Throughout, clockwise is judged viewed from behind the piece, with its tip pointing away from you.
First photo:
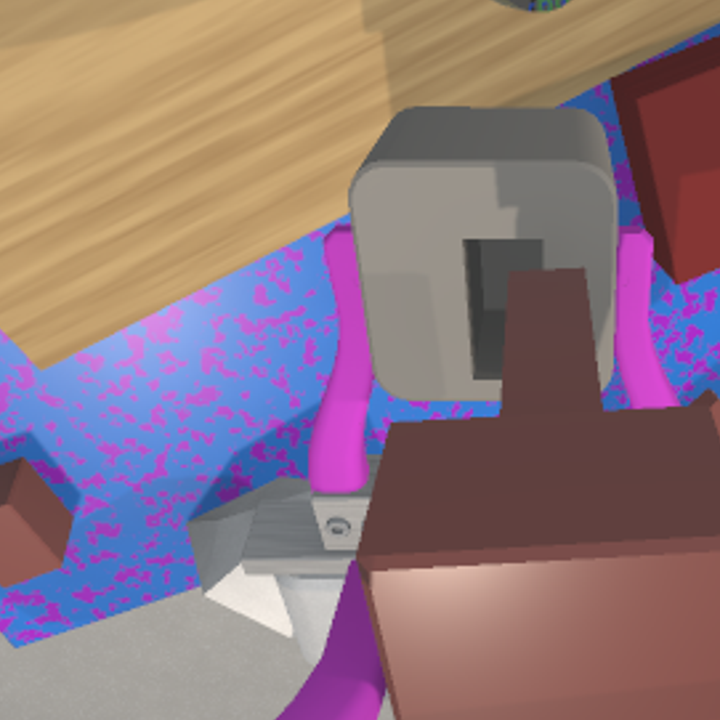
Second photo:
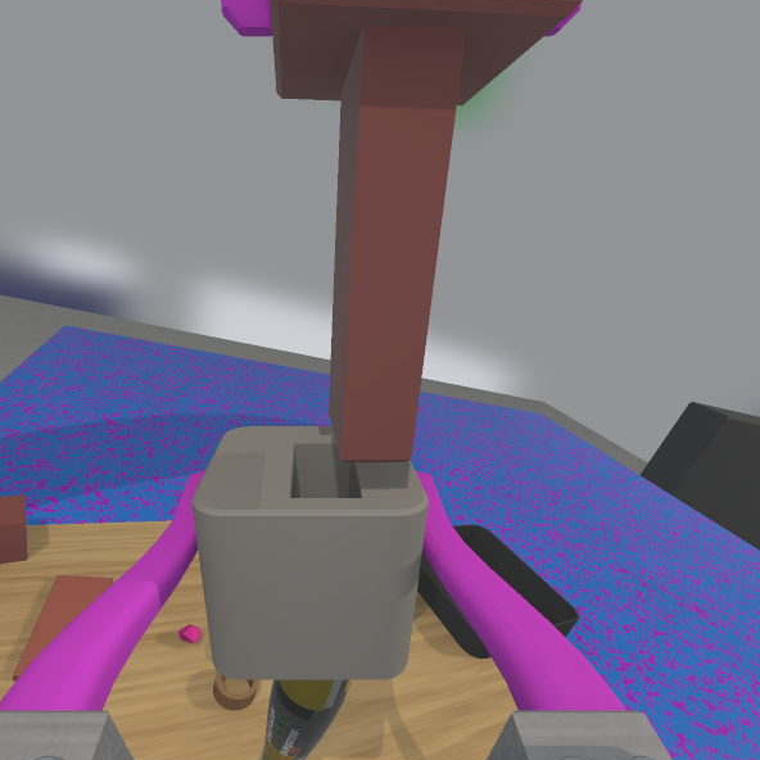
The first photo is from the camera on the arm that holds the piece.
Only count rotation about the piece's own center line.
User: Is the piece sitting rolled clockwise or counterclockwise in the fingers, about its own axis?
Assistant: counterclockwise
